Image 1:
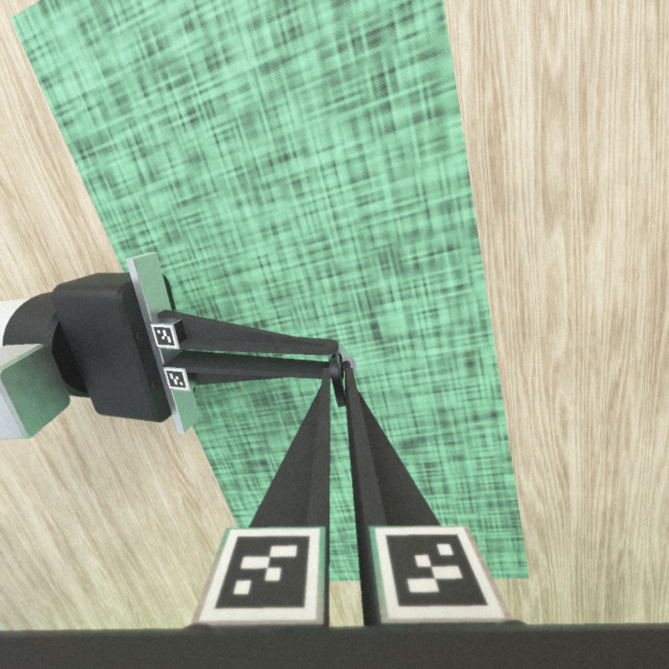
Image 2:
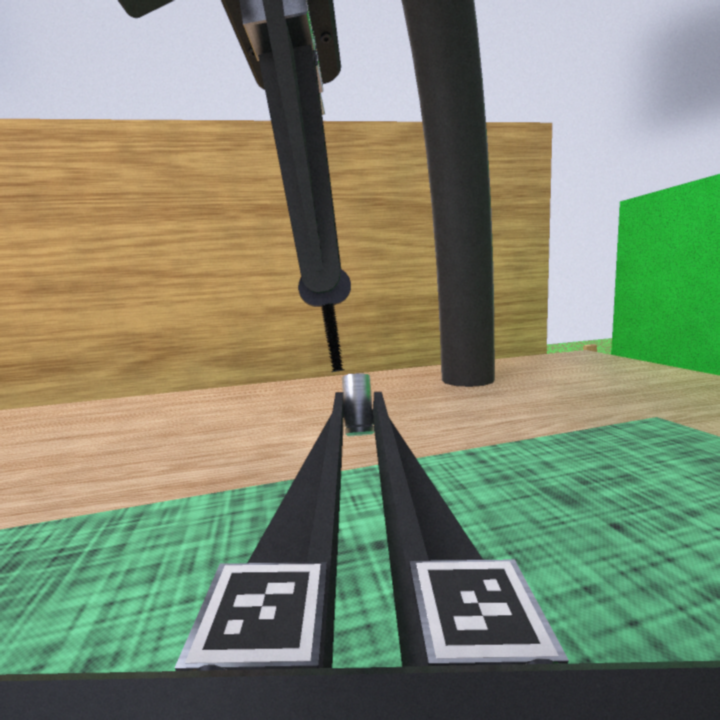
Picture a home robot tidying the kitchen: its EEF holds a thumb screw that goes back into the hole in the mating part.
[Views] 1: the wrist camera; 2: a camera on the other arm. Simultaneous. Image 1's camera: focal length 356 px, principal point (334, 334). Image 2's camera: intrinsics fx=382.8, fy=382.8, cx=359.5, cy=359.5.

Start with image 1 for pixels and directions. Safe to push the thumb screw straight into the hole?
No. Tilt the thumb screw's tail end 13.8° right and 4.1° down in the image, pivoting on its tip. Shift the thumb screw 5.7 mm right and 6.8 mm down in the image. Then slide it straight in.
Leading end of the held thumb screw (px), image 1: (336, 357)
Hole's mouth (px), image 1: (345, 366)
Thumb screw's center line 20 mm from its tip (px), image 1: (337, 370)
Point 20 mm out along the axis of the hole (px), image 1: (357, 382)
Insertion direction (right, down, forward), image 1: [-0.25, -0.31, 0.92]
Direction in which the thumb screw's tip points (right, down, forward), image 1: [-0.01, -0.25, 0.97]
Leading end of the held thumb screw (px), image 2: (338, 371)
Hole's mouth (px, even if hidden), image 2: (355, 376)
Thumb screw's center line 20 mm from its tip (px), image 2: (330, 323)
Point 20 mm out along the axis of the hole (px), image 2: (352, 332)
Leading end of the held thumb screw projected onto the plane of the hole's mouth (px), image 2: (338, 375)
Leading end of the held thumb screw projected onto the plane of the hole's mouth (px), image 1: (335, 356)
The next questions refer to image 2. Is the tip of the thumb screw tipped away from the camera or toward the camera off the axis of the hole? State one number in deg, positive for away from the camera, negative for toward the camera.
13.5
